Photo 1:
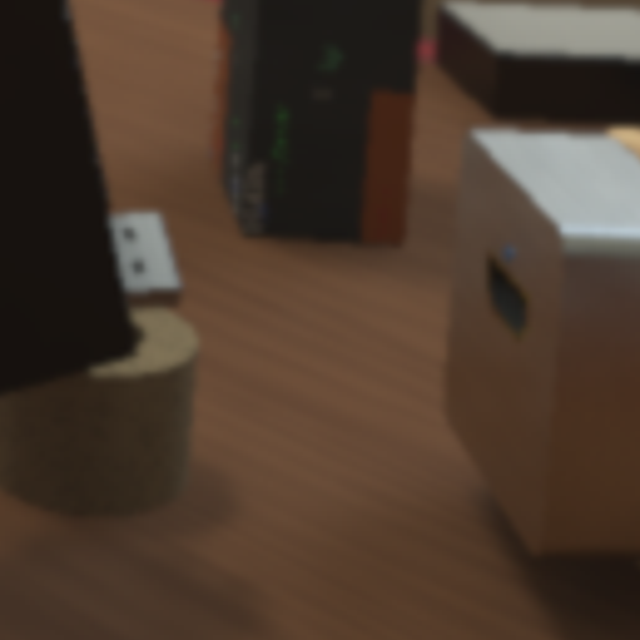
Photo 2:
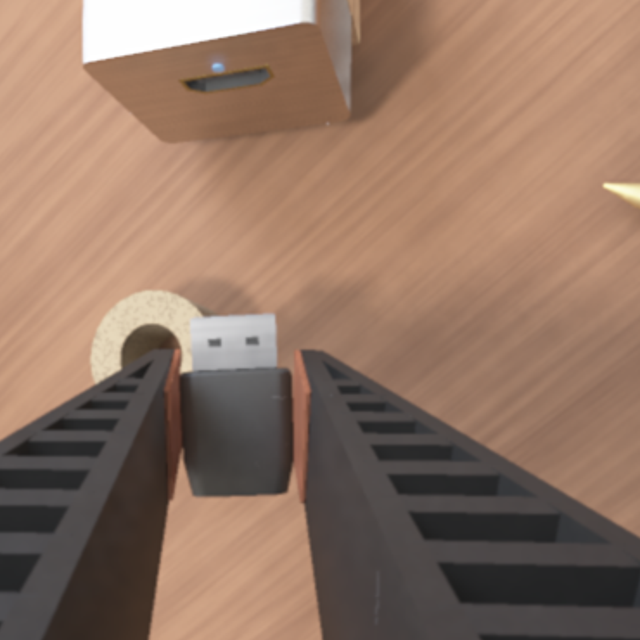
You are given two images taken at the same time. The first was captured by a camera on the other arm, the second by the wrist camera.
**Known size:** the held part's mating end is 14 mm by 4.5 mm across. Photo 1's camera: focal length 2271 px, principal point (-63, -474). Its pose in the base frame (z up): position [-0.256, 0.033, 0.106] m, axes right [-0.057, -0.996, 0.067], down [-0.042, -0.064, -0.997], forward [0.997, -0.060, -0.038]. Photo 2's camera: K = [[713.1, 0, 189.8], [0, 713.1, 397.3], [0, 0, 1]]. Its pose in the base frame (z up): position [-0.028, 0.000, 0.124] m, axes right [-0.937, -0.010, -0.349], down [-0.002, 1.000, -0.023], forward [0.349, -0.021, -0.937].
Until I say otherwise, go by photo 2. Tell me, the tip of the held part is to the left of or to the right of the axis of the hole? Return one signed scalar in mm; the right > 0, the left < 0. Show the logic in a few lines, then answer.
Tip at (232, 316), hole at (228, 81)
Gap along the axis ≈ 41.5 mm
Pushed straight in, it lands at (234, 71)
Its miss has a component of 6.5 px to the right
Scale that way ≈ 5.84 px/mm
Offset = 6.5 / 5.84 = 1.1 mm
=> +1.1

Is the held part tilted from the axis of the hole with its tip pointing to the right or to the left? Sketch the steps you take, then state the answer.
Tip at (232, 316)
20 mm back along its center line: (237, 434)
If it were straight, that would be at (231, 435)
The difference has a component of 6.2 px to the right
At about 5.94 px/mm, that's 6.2 / 5.94 = 1.0 mm
Its rear end leans asin(1.0 / 20) = 3° that way, so its tip points to the left
=> Left

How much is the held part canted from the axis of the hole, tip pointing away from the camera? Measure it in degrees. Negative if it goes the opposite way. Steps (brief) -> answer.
If it were straight, the held part would be seen about 82° from end-on
It's seen about 88° from end-on
Its rear end leans 88 - 82 = 6° further from the camera, so its tip points nearer to the camera
=> -6

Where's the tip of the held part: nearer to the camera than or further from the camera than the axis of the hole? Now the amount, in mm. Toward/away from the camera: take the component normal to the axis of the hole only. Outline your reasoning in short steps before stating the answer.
Photo 2: tip at (232, 316), hole at (228, 81)
Photo 1: tip at (169, 264), hole at (506, 298)
Let g be the gap along the axis, d the offset away from photo 2's camera, and s the offset to the right in photo 2
s ≈ 1.1 mm
In photo 2 it looks 36.1 mm out along the axis: 0.91 g + 0.42 d = 36.1
In photo 1 it looks -2.1 mm across the axis (down is positive): 0.79 d + 0.61 s = -2.1
Solving: g = 41.3 mm, d = -3.5 mm
=> Nearer, 3.5 mm

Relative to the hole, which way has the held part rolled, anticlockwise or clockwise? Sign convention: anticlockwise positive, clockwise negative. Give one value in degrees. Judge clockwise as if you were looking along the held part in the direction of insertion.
-17

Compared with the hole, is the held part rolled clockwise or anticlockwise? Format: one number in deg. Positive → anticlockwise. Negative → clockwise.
-17

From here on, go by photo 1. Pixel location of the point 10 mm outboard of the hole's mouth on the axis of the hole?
(424, 294)

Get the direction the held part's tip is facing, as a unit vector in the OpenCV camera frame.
[1.00, -0.05, 0.08]

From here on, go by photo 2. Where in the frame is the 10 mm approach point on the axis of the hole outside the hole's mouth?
(227, 138)

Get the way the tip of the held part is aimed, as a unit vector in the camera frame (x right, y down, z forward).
[-0.05, -1.00, -0.07]

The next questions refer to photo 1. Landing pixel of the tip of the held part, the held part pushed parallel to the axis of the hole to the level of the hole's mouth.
(513, 280)
